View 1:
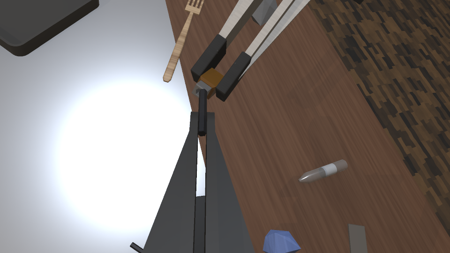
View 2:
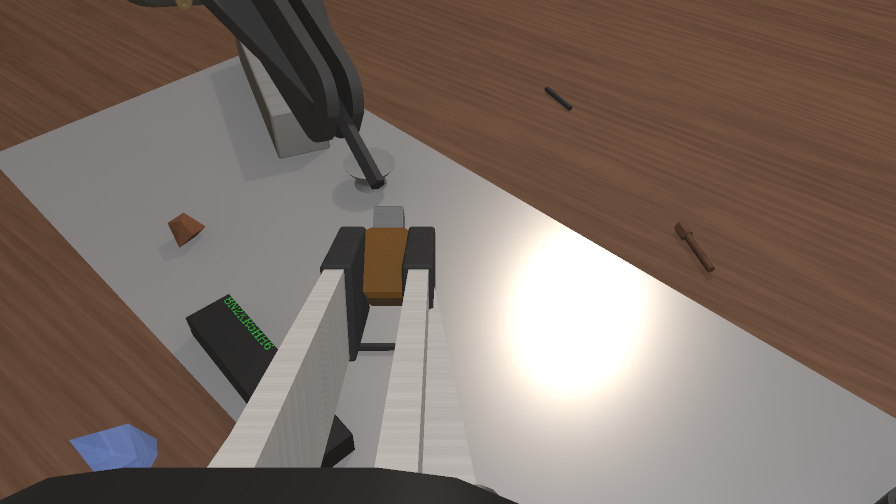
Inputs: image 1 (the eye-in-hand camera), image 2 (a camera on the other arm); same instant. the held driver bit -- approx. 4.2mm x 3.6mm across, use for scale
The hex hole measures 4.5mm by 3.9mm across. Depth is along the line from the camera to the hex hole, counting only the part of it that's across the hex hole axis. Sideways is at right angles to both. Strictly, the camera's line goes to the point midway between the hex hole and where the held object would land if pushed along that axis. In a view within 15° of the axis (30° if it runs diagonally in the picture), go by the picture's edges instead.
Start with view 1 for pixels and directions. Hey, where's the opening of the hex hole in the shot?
[199, 92]
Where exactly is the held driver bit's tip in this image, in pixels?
[203, 91]
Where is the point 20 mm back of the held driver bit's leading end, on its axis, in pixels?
[202, 117]
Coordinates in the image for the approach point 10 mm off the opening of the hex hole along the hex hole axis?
[190, 99]
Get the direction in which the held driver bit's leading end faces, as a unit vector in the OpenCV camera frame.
[-0.04, -0.69, 0.73]
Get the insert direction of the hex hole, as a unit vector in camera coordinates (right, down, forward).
[0.35, -0.44, 0.83]
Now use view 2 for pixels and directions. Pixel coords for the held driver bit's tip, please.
[378, 185]
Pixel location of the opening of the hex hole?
[389, 210]
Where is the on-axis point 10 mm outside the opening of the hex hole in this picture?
[390, 175]
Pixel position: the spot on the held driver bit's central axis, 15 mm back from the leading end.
[353, 139]
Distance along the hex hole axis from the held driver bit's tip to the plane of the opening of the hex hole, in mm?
5 mm
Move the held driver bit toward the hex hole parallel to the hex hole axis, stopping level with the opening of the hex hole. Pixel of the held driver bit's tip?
[377, 202]
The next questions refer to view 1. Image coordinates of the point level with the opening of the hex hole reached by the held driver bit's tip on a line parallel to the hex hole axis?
[206, 88]
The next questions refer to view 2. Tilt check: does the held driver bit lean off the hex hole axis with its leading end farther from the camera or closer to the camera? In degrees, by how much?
6 degrees closer
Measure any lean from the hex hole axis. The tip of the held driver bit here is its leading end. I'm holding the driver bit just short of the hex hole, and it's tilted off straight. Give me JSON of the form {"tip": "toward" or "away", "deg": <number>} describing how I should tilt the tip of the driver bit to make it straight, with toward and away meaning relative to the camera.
{"tip": "away", "deg": 6}
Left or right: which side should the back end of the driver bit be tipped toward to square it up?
Right
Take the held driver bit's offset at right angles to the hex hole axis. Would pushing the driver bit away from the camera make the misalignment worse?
No
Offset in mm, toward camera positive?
5 mm
